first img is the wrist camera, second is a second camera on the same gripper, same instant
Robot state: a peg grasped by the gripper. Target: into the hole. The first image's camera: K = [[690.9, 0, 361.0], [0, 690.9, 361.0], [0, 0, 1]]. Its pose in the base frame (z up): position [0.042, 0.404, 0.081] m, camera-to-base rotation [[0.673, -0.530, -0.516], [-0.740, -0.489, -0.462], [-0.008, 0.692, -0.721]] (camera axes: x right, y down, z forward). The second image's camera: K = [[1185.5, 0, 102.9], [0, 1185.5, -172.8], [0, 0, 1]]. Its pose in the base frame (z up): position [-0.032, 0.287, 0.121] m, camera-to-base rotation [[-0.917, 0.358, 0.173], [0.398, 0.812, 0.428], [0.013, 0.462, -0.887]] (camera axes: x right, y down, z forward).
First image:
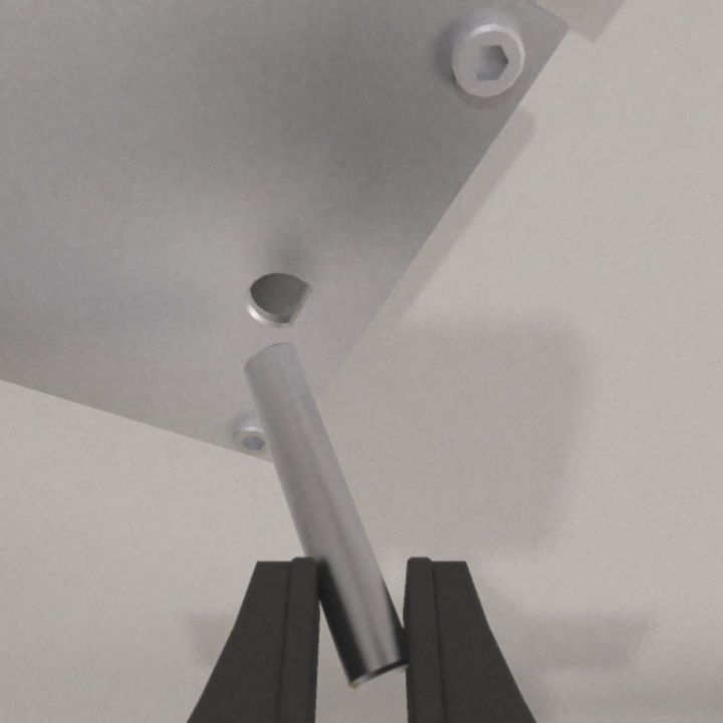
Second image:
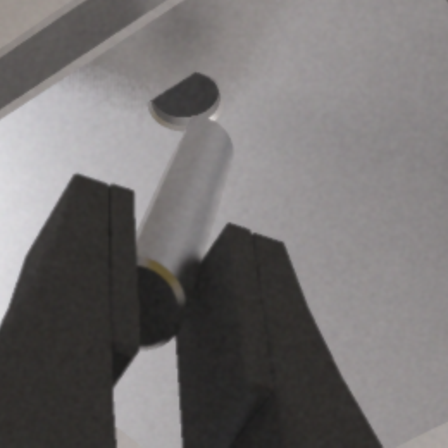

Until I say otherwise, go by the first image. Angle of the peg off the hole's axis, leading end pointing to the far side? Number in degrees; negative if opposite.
-11
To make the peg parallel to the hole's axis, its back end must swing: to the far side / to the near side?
near side
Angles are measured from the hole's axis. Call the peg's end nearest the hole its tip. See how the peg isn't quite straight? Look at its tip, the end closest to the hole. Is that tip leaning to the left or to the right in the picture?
Left
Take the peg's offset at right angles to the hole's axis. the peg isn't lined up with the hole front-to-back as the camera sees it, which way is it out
back, away from the camera
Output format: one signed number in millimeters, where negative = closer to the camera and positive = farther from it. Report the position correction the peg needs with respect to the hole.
-1
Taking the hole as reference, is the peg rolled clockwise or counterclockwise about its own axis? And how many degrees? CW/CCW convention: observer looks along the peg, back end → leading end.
27° counterclockwise
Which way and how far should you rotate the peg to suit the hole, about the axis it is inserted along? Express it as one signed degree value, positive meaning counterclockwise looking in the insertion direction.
-27°
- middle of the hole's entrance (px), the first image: (280, 301)
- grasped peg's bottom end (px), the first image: (274, 360)
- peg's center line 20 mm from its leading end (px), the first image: (331, 517)
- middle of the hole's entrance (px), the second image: (186, 101)
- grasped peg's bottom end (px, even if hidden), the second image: (198, 149)
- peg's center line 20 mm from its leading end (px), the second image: (168, 224)
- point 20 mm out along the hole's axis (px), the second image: (201, 234)
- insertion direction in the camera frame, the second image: [-0.01, -0.46, 0.89]
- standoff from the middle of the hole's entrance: 9 mm
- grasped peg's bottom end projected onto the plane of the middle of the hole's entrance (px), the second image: (191, 93)
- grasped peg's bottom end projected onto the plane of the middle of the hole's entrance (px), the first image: (281, 310)
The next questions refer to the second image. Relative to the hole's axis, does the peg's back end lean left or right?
left
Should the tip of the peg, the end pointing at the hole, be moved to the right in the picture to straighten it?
No
